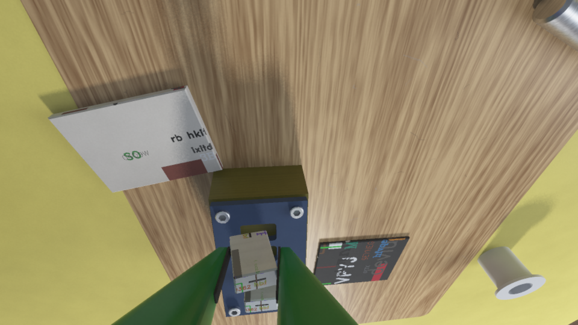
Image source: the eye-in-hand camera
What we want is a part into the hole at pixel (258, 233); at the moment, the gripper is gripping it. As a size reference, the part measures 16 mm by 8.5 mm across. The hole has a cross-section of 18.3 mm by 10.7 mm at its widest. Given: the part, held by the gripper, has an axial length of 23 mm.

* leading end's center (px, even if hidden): (248, 240)
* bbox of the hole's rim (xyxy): [239, 223, 276, 243]
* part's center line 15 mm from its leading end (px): (253, 265)
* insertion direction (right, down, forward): [-0.11, -0.40, 0.91]
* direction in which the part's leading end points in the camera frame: [-0.27, -0.39, 0.88]
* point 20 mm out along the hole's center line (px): (258, 263)
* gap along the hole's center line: 13.7 mm
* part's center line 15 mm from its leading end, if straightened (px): (247, 266)
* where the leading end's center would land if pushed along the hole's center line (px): (249, 221)
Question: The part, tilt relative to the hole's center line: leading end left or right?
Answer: left
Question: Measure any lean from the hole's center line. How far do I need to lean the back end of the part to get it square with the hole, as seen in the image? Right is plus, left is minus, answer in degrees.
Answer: -9°
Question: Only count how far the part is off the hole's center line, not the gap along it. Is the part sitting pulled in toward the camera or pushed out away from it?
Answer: Pulled in toward the camera, 7.4 mm.
